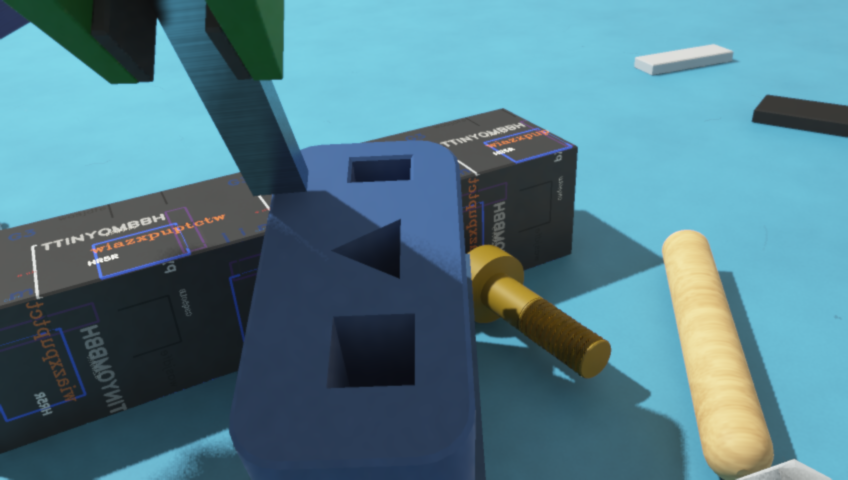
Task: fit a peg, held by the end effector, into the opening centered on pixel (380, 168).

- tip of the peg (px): (281, 184)
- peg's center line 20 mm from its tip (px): (251, 120)
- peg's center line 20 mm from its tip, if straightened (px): (260, 107)
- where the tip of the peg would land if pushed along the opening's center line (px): (284, 193)
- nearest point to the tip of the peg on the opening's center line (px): (379, 158)
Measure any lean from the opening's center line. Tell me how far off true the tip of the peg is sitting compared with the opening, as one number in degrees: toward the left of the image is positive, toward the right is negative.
-6°
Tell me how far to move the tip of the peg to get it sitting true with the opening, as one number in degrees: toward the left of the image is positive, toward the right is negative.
6°
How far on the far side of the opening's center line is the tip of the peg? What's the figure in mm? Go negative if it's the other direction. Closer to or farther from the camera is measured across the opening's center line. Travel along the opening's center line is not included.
-2.4
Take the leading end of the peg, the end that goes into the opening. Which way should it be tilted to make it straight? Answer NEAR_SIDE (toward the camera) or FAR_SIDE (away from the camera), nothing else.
NEAR_SIDE
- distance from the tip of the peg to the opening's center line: 21.6 mm
